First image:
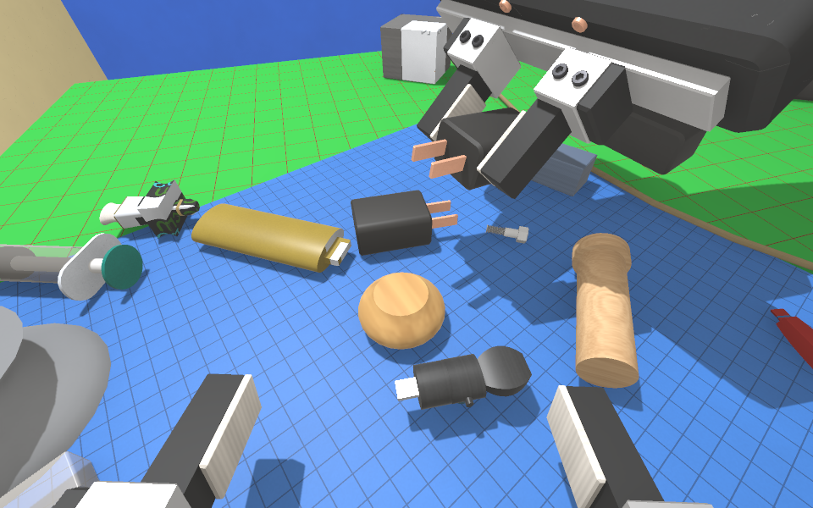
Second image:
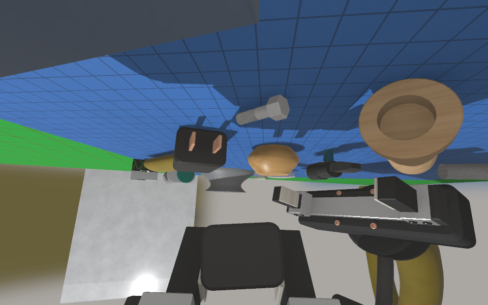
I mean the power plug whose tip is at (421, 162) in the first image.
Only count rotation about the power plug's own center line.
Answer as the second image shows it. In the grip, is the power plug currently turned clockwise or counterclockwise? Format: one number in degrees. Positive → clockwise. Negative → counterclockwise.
-4
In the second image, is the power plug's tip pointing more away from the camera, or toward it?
Away
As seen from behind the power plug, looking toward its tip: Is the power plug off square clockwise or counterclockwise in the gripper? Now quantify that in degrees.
Counterclockwise, 4°
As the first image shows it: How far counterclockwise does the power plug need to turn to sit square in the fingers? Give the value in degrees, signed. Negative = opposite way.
4
